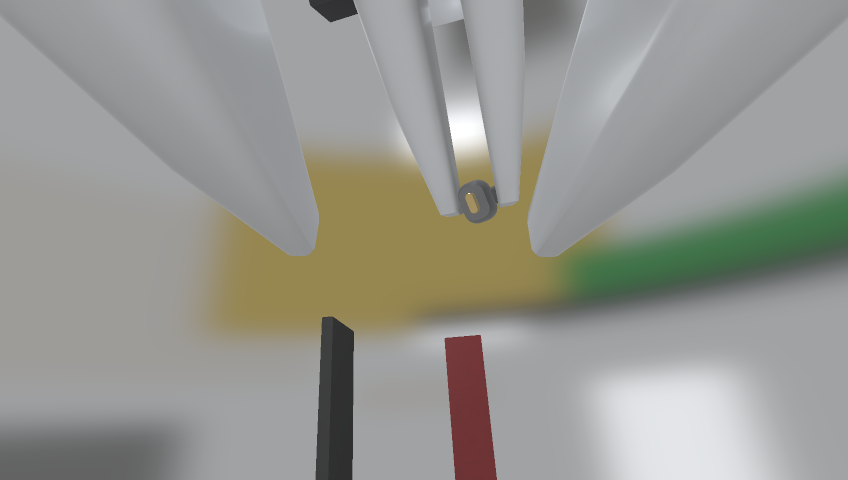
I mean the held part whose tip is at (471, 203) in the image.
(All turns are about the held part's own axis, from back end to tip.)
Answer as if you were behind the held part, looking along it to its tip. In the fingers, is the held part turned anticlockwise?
no
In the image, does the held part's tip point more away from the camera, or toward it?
toward
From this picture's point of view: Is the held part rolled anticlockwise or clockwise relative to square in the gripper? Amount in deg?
anticlockwise, 11°
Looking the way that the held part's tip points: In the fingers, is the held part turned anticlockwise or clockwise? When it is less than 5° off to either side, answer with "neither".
clockwise
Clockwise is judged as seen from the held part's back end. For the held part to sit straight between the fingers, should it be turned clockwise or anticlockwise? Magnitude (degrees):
anticlockwise, 11°
